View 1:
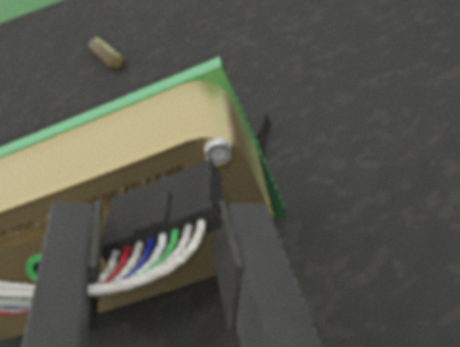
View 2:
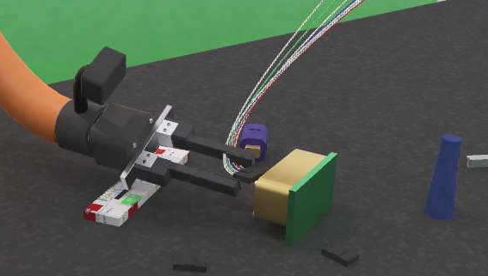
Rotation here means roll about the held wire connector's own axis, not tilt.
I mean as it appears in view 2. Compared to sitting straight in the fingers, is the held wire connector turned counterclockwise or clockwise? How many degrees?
31.6 degrees clockwise
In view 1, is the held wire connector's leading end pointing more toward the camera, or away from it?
away
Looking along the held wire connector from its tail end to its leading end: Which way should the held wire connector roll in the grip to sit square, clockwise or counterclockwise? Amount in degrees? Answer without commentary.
31.6 degrees clockwise
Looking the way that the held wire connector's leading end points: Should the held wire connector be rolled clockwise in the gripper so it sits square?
yes
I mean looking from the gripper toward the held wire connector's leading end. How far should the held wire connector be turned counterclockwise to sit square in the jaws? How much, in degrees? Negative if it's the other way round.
-31.6
